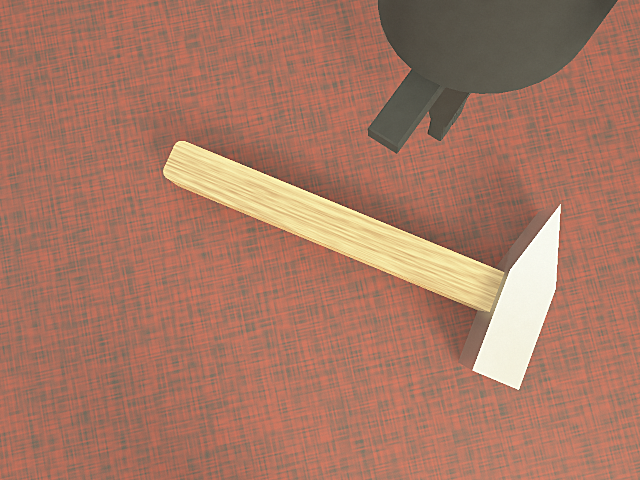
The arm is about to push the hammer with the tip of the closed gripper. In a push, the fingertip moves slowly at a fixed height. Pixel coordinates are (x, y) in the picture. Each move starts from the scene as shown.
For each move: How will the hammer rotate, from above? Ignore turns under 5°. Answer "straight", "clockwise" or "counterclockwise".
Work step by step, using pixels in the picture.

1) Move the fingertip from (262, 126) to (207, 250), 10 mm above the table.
Center of mass: (491, 297)
Looking along the push, its line passes 133 mm right of the center of mass.
Pushing on the right turns it counterclockwise.
Answer: counterclockwise

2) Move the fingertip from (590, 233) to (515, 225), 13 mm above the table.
Center of mass: (491, 297)
Looking along the push, its line passes 35 mm right of the center of mass.
Pushing on the right turns it counterclockwise.
Answer: counterclockwise
